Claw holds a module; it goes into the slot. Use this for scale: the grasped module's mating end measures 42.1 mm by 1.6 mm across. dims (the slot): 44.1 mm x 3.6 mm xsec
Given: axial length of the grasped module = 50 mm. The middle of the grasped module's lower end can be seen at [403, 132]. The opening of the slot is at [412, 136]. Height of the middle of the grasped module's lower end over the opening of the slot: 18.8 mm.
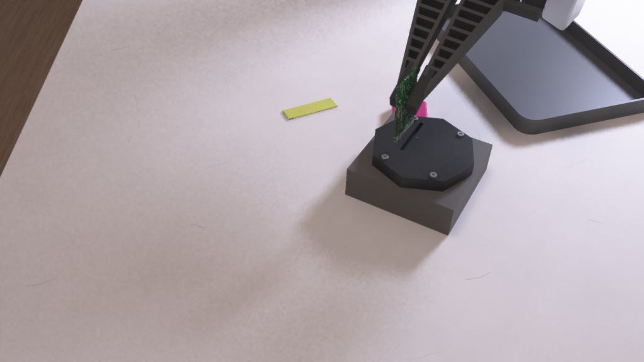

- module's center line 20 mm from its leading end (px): [405, 110]
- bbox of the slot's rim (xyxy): [399, 122, 423, 150]
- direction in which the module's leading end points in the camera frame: [0.01, 0.84, 0.54]
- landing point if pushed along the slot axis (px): [401, 150]
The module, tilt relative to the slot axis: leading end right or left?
right
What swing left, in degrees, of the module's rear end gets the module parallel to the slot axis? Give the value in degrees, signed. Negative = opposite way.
-4
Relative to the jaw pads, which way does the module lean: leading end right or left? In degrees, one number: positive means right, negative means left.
+11
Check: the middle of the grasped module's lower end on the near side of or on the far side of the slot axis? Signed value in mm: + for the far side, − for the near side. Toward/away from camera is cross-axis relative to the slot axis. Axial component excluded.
-21
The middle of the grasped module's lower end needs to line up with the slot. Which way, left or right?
right
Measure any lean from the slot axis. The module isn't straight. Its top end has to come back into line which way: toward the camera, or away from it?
toward
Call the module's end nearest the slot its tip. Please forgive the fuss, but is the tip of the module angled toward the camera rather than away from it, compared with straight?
Yes
